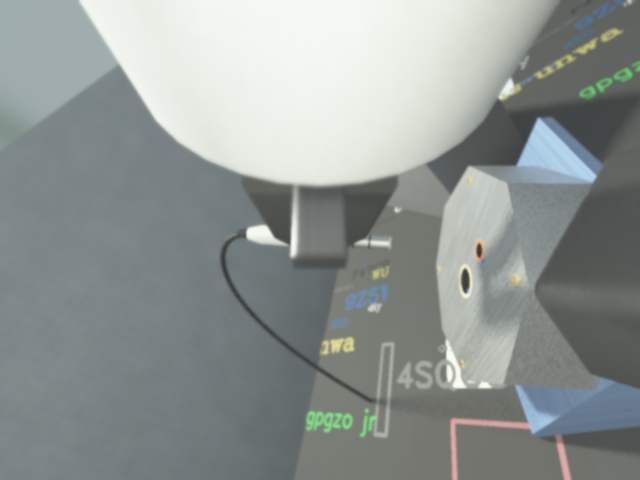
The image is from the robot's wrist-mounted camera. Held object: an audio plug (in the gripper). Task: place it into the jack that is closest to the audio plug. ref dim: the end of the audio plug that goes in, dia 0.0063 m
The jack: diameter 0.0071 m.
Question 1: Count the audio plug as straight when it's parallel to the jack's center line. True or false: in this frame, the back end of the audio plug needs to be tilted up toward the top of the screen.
False
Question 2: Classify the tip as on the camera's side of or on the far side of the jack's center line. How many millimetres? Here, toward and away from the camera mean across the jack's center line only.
Camera's side, 4.5 mm
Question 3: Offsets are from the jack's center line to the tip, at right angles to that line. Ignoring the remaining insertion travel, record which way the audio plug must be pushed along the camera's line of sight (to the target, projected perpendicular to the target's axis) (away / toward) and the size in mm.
Away, 4.5 mm
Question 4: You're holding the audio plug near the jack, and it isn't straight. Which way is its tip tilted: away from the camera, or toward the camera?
toward
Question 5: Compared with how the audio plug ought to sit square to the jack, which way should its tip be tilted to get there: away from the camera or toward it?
Away from the camera
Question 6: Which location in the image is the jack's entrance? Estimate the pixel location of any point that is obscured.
(479, 250)
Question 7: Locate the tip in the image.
(391, 243)
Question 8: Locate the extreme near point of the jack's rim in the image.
(482, 250)
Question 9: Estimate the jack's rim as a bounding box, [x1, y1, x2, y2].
[476, 242, 482, 258]
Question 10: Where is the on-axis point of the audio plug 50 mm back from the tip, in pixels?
(288, 236)
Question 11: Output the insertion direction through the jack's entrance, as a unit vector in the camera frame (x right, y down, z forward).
[1.00, 0.02, -0.09]
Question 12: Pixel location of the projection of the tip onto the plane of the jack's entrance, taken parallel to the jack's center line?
(483, 245)
